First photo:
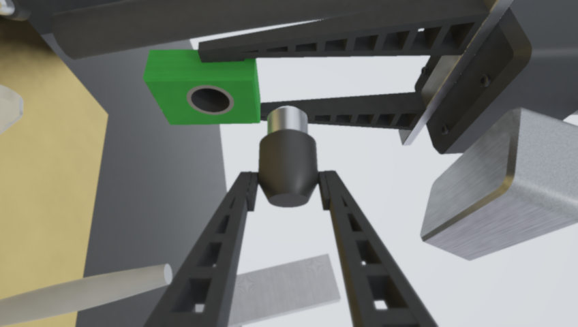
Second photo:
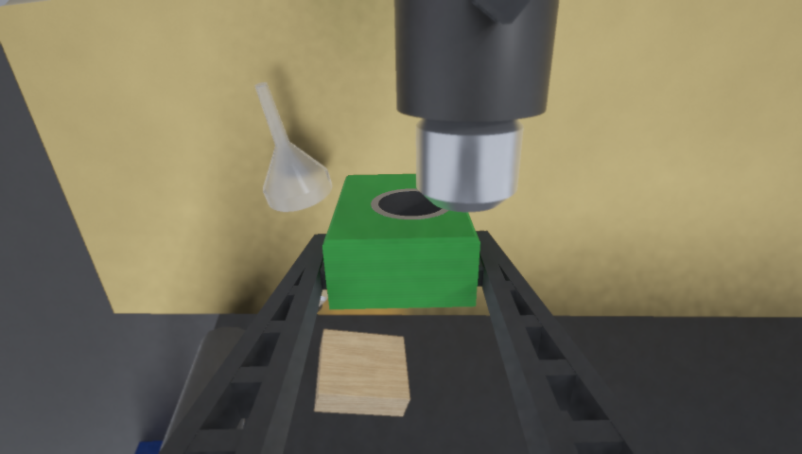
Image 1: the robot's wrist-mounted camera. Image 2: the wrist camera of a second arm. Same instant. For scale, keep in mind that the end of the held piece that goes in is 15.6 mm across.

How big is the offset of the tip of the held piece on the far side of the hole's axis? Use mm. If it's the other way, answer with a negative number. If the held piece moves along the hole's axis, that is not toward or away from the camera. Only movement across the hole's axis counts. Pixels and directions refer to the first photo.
-12
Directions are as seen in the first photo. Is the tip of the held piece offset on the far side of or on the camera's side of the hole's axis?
camera's side
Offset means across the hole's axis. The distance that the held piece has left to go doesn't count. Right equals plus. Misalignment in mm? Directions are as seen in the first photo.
31 mm
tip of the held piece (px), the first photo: x=287, y=114
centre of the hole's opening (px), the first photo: x=210, y=100
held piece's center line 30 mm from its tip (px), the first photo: x=288, y=185
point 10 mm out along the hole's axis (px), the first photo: x=208, y=120
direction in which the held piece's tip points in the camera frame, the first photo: [-0.02, -0.89, 0.45]
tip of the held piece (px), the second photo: x=465, y=199
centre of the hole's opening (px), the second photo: x=411, y=202
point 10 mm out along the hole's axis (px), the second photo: x=411, y=162
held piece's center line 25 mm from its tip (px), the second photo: x=473, y=23
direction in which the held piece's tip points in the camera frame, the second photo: [0.01, 0.91, 0.42]
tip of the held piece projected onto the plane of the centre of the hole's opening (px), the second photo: x=461, y=272
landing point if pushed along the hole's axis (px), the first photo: x=286, y=87
